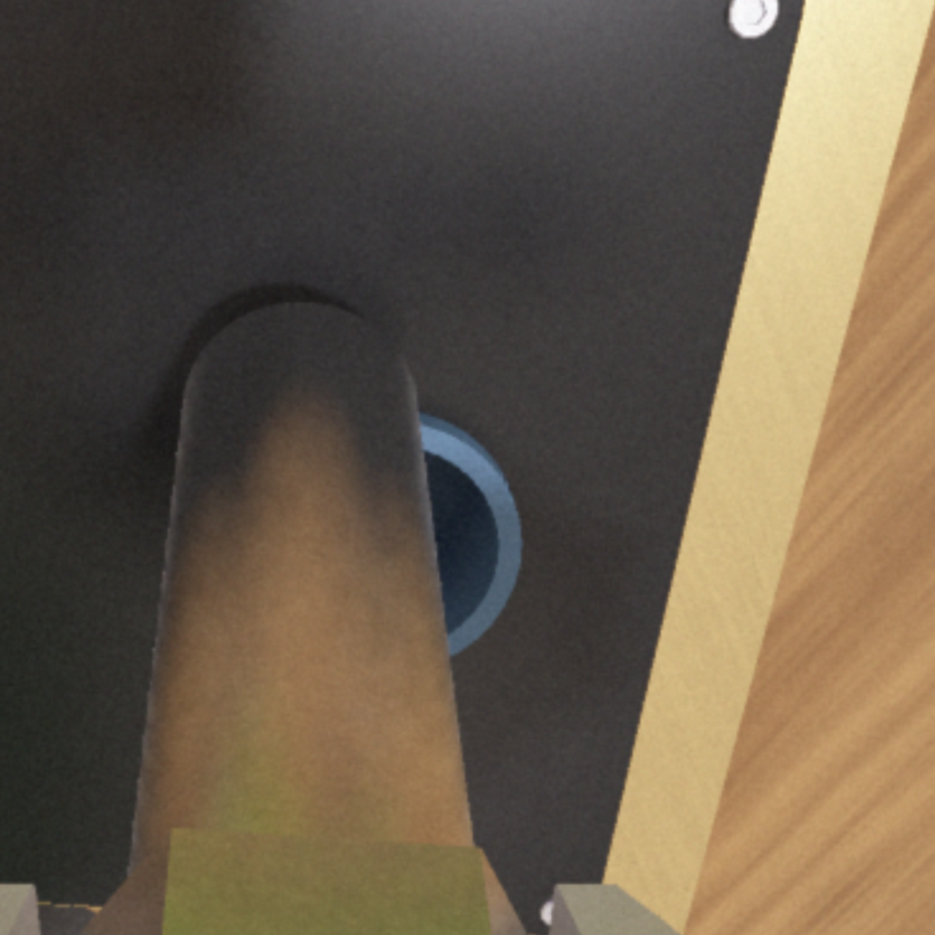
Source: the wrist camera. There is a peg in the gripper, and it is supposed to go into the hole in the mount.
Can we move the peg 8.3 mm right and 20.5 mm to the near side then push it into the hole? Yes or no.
No. That move goes the wrong way. Swing the peg's rear end 9° to the near side, pivoting on its tip. Shift the peg 8.3 mm right and 20.5 mm to the far side. Then guide it straight in.

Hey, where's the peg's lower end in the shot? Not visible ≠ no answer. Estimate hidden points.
(300, 405)

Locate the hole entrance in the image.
(386, 553)

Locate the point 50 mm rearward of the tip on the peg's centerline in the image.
(301, 692)

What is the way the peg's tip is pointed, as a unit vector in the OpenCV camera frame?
[0.00, -0.66, 0.75]

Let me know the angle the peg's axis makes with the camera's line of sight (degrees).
27°

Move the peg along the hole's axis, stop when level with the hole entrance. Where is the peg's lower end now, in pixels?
(299, 387)
